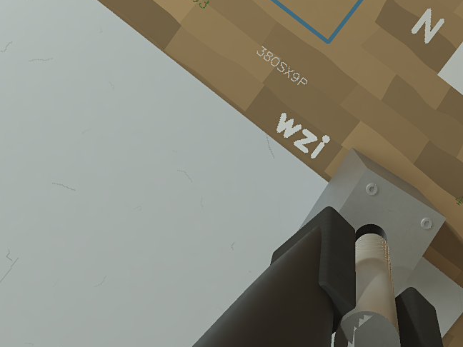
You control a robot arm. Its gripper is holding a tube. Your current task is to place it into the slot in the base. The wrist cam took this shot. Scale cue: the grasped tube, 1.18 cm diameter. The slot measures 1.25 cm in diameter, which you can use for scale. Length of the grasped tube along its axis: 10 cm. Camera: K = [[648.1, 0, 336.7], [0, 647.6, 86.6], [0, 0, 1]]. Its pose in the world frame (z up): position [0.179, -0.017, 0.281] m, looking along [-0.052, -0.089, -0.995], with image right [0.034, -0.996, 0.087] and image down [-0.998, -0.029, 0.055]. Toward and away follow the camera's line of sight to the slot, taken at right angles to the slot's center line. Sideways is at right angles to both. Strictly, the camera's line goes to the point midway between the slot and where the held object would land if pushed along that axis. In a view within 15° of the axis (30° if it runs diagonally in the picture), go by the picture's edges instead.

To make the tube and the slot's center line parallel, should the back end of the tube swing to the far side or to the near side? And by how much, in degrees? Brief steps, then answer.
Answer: Tip at (371, 251)
50 mm back along its center line: (369, 283)
If it were straight, that would be at (398, 311)
The difference has a component of 35.6 px to the near side
At about 3.8 px/mm, that's 35.6 / 3.8 = 9.4 mm
Its back end leans asin(9.4 / 50) = 11° that way, so its tip points to the far side
Answer: Far side, 11 degrees
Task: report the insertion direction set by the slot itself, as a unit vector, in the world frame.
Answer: [0.00, 0.00, -1.00]
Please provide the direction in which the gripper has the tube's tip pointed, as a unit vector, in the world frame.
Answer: [-0.13, -0.15, -0.98]
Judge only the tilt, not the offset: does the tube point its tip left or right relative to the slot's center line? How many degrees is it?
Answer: Right, 4 degrees
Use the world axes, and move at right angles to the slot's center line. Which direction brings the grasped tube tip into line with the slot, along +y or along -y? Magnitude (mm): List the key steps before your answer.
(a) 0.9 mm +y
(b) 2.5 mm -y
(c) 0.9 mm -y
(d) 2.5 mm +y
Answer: Move right ≈ 1.1 mm, along [0.45, -0.89, 0.00]
Move to the far side ≈ 3.3 mm, along [-0.89, -0.45, 0.00]
y: 1.1 × -0.89 + 3.3 × -0.45 = -2.5 mm
Answer: b
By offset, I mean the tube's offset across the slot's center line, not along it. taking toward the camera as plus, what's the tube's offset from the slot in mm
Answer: +3.3 mm
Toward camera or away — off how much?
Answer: 3.3 mm toward the camera.
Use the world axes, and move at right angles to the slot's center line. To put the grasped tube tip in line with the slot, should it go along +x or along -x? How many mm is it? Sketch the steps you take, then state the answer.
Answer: Move right ≈ 1.1 mm, along [0.45, -0.89, 0.00]
Move to the far side ≈ 3.3 mm, along [-0.89, -0.45, 0.00]
x: 1.1 × 0.45 + 3.3 × -0.89 = -2.4 mm
Answer: -x, 2.4 mm
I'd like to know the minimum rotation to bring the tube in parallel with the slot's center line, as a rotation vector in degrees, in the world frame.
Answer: [9, -8, 0]
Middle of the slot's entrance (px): (370, 241)
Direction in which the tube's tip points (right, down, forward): [0.06, 0.09, 0.99]
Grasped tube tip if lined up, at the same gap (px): (378, 258)
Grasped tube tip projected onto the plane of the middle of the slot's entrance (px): (363, 234)
